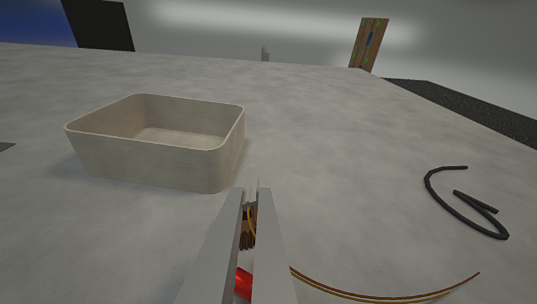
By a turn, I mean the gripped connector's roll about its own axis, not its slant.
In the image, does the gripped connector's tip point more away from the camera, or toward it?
away
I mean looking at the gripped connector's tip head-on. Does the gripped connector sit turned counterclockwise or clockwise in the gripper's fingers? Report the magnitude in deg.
clockwise, 25°
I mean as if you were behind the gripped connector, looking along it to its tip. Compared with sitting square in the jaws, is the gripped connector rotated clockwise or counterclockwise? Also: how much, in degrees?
counterclockwise, 25°
